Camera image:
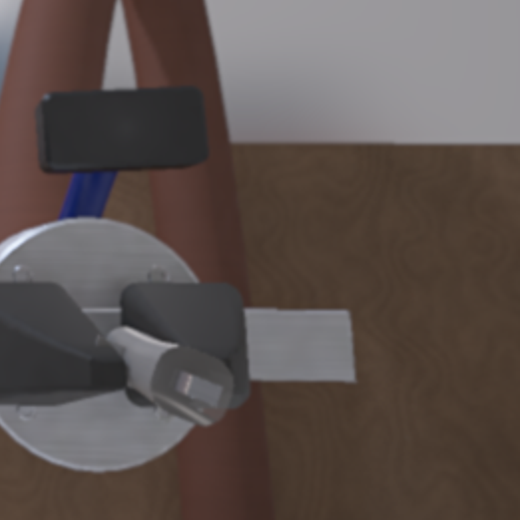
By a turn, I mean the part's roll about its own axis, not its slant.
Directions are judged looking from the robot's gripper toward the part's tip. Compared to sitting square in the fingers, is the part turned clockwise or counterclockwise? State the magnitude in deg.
counterclockwise, 22°
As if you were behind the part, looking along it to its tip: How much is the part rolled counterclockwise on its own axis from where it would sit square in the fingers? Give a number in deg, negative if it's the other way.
22
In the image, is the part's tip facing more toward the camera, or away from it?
toward
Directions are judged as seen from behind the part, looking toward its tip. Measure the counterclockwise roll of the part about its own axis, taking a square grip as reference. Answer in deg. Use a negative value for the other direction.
22
